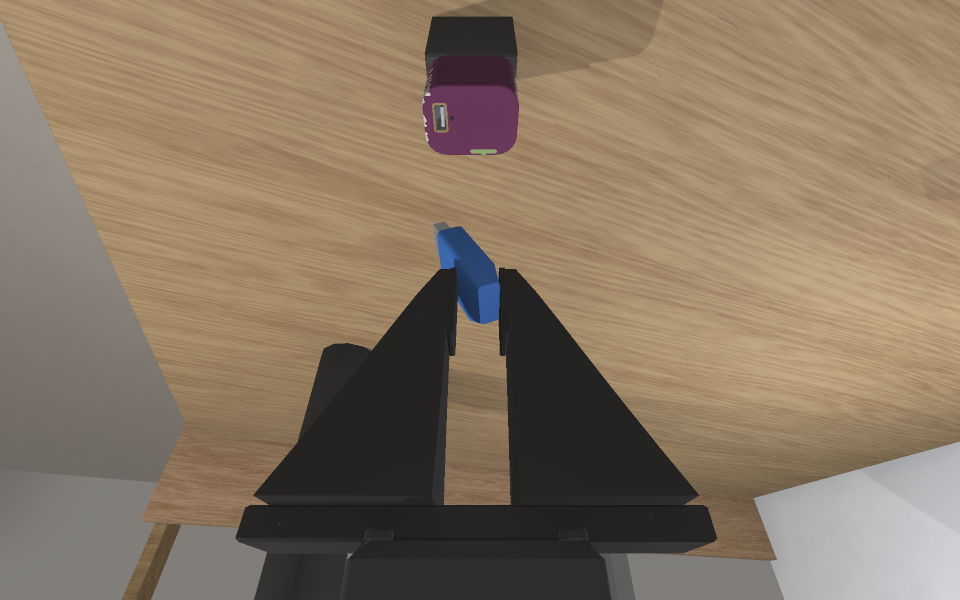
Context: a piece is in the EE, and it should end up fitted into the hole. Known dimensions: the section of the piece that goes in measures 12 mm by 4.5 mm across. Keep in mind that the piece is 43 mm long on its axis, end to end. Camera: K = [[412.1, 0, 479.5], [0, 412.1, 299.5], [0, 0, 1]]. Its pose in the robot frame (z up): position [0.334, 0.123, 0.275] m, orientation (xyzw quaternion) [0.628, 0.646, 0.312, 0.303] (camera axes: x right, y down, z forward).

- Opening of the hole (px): [440, 118]
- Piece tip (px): [440, 238]
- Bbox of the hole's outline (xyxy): [433, 104, 446, 130]
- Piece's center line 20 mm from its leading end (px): [460, 264]
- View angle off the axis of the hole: 28°
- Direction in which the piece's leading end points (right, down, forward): [-0.38, -0.53, 0.76]
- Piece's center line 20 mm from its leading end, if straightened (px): [437, 280]
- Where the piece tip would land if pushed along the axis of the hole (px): [450, 119]
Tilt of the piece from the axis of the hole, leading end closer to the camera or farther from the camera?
Farther
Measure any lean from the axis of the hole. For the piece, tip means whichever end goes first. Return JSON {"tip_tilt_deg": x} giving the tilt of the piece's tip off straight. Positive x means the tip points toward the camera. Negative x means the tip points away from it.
{"tip_tilt_deg": -20}
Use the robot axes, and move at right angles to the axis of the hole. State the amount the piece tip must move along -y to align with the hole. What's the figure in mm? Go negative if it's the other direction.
5.0
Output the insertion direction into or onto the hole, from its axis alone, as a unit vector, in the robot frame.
[0.00, 0.00, -1.00]
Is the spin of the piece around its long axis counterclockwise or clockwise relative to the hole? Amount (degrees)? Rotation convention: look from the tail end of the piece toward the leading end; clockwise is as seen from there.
0°
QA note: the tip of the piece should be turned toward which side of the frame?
Right
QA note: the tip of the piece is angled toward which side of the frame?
Left
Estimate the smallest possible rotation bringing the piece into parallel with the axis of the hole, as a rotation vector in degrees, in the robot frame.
[22, 16, 0]
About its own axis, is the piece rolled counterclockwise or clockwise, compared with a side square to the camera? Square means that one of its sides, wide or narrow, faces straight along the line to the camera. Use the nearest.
Clockwise
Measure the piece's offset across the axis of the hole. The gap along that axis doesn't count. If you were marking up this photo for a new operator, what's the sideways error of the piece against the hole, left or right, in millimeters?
Right, 5.0 mm
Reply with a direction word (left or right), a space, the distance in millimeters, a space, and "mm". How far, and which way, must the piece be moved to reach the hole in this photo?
left 5.0 mm
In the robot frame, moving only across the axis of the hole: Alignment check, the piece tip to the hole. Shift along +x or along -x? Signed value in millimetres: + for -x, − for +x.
0.7
